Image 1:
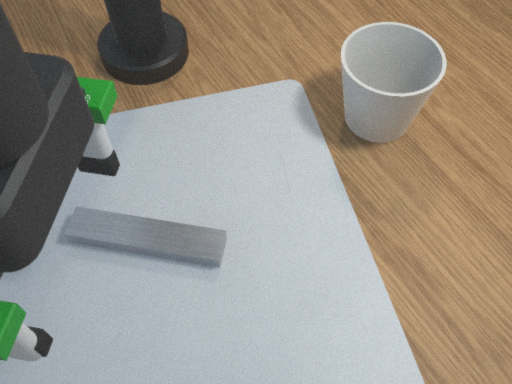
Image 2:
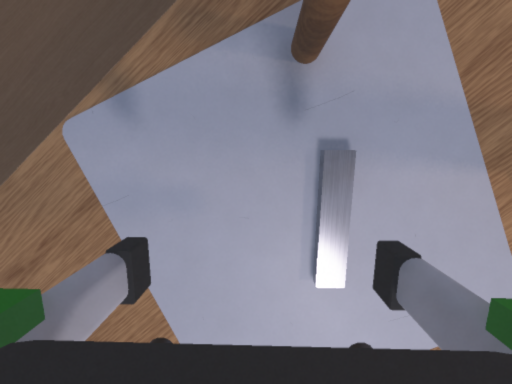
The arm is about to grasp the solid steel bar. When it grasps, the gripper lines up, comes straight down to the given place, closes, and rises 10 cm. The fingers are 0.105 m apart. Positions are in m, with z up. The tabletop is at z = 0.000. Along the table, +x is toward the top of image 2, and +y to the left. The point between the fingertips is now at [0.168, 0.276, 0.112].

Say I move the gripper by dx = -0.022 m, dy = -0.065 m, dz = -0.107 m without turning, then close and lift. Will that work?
Yes
